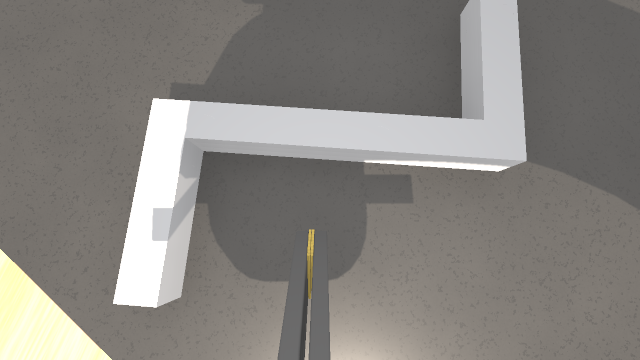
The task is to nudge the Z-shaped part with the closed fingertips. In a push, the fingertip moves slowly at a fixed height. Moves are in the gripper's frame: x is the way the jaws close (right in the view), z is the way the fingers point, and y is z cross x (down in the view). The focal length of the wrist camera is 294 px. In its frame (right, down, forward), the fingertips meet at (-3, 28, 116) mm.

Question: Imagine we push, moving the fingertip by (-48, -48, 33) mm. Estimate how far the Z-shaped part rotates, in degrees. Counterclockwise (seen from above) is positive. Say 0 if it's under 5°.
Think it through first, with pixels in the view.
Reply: The push goes from (312, 249) to (203, 112).
In the view, it goes mostly up.
The center of mass is at (333, 136).
The push's line passes left of the center of mass.
Pushing up, left of the center of mass, turns it clockwise.
Answer: -10

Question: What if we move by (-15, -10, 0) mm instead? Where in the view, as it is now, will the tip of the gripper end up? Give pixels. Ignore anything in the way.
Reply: (272, 228)
